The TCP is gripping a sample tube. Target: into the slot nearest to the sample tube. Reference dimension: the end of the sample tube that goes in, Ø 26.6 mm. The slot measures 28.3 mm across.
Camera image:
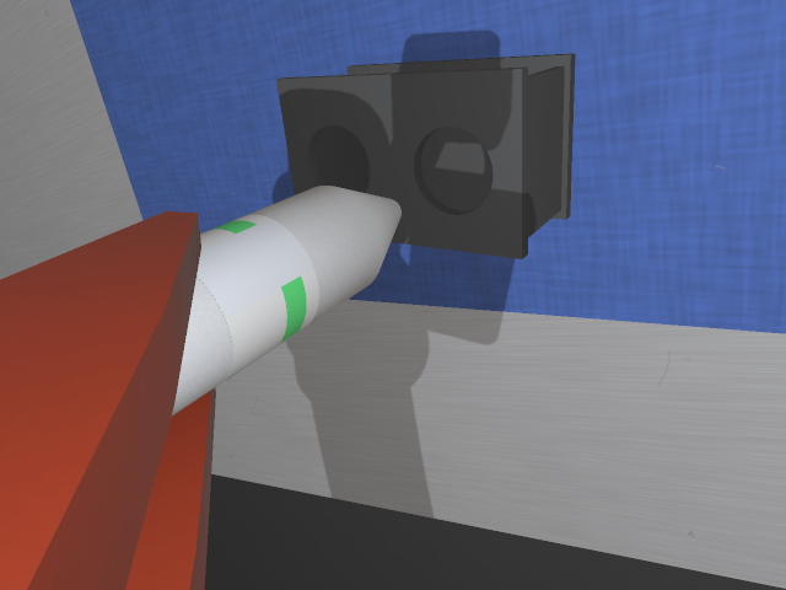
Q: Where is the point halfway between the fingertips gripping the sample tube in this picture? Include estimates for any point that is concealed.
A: (195, 306)
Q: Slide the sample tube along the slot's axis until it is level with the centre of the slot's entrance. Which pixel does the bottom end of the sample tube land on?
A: (459, 174)
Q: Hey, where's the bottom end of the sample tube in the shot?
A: (391, 210)
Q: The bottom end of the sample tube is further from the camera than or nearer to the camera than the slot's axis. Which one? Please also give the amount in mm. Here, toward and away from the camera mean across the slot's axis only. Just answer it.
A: 2 mm nearer
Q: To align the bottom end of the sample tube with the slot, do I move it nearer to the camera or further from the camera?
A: Further
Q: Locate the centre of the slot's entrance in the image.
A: (452, 171)
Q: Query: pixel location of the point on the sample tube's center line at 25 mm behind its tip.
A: (333, 241)
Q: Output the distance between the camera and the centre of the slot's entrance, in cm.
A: 19.8 cm
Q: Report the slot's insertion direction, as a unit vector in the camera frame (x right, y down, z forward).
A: [0.54, -0.39, 0.75]
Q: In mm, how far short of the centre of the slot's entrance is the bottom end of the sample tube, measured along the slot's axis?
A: 40 mm
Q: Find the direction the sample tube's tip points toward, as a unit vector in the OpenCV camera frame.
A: [0.54, -0.39, 0.74]
